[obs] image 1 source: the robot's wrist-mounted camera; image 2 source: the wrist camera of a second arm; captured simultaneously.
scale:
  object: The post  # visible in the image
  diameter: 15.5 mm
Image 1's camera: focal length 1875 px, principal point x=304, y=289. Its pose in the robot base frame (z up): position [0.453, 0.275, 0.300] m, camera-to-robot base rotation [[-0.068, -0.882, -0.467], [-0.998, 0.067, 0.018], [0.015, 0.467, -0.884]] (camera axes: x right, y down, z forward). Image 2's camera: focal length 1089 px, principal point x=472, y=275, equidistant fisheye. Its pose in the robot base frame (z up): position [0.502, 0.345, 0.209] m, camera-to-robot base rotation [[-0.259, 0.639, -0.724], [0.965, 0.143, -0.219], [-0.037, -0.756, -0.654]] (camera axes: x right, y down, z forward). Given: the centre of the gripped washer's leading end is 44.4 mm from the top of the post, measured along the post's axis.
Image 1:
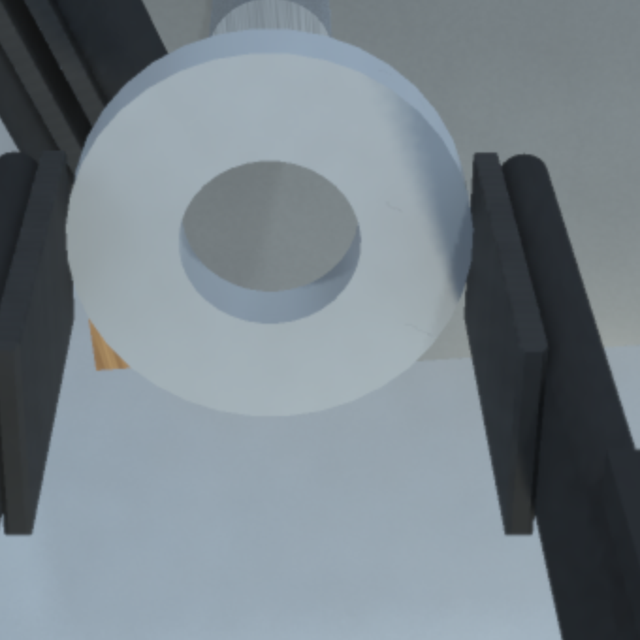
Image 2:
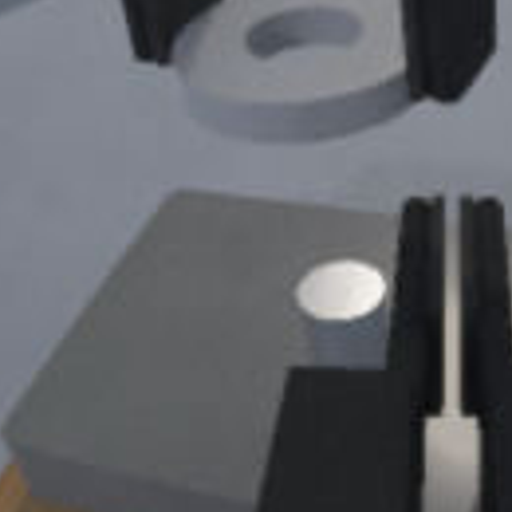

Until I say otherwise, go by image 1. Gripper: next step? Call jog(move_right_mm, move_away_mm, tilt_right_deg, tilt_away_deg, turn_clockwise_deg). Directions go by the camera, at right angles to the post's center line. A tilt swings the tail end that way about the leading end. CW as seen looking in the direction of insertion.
jog(0.0, 0.0, 0, -1, 0)
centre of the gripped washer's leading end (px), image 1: x=270, y=213
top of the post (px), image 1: x=270, y=58
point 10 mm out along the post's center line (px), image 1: x=270, y=88
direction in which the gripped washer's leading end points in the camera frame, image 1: [-0.01, -0.48, 0.88]
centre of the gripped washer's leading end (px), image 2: x=308, y=72
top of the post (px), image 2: x=340, y=290
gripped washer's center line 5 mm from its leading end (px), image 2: x=305, y=44
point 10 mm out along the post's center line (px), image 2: x=333, y=246
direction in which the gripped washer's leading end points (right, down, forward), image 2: [0.03, 0.76, 0.65]
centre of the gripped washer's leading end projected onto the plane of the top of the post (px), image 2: x=340, y=290
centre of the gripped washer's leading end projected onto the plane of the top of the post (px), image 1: x=270, y=58
